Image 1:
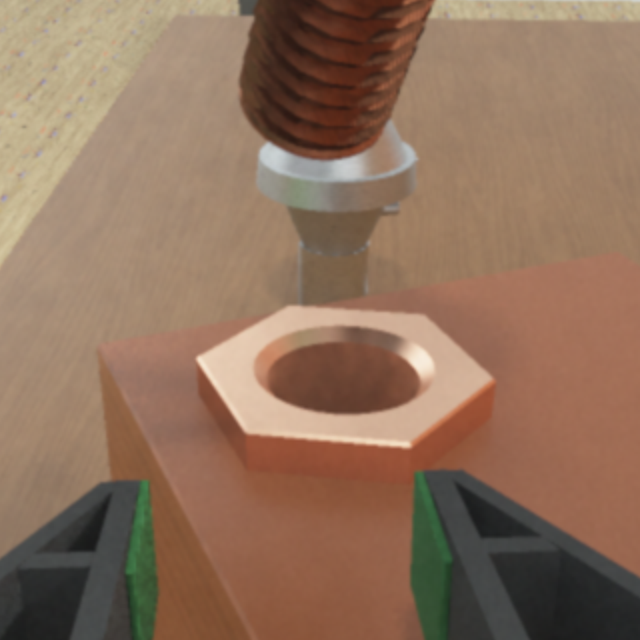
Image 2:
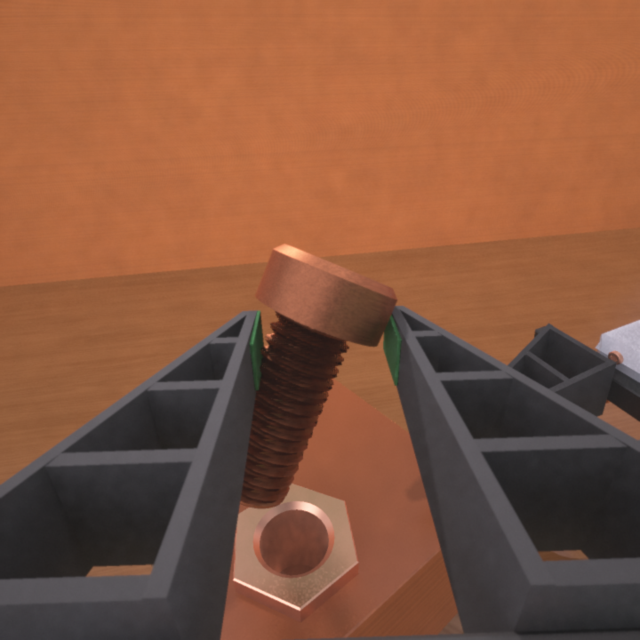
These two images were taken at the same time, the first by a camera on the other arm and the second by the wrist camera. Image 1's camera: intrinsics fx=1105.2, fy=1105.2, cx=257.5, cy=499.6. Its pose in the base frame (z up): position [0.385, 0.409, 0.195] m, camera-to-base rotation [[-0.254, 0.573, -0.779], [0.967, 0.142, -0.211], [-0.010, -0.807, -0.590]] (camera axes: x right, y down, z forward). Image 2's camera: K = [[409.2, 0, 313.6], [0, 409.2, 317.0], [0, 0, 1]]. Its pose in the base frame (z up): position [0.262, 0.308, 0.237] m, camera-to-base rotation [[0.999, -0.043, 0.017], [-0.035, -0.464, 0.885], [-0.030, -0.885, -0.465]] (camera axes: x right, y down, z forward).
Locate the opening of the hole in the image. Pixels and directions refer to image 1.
(343, 367)
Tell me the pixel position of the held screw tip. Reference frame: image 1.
(312, 104)
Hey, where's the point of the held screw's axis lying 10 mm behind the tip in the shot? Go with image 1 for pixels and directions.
(331, 41)
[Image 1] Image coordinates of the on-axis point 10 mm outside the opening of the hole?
(346, 299)
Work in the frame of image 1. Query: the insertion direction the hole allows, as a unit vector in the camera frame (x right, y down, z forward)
[0.01, 0.81, 0.59]
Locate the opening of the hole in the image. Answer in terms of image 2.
(293, 536)
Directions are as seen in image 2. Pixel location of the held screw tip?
(249, 483)
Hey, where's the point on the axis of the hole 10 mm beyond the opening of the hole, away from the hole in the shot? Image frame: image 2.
(292, 514)
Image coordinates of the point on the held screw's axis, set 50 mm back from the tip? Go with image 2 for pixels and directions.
(325, 299)
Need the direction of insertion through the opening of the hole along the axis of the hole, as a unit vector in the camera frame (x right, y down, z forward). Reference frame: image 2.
[0.03, 0.88, 0.47]
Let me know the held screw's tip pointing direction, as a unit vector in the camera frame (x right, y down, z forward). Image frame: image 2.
[-0.38, 0.92, 0.13]
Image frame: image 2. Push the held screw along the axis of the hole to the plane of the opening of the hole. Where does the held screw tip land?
(260, 560)
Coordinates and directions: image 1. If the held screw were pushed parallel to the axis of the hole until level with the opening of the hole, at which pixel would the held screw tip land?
(308, 329)
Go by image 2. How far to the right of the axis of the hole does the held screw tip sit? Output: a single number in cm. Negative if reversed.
-1.04
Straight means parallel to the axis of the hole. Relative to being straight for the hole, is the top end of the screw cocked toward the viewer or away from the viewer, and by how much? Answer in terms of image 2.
Away from the viewer, 15°
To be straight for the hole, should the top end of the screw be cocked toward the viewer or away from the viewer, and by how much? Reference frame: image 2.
Toward the viewer, 15°
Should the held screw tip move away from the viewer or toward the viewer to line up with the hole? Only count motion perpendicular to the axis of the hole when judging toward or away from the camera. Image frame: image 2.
Away
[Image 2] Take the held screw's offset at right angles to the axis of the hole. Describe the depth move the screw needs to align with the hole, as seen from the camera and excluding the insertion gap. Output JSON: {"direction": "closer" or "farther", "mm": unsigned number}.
{"direction": "farther", "mm": 5.5}
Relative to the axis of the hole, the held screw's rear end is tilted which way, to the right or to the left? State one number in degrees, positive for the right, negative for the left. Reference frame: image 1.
12
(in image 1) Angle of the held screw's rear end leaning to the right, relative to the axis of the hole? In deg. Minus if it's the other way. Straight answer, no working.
12
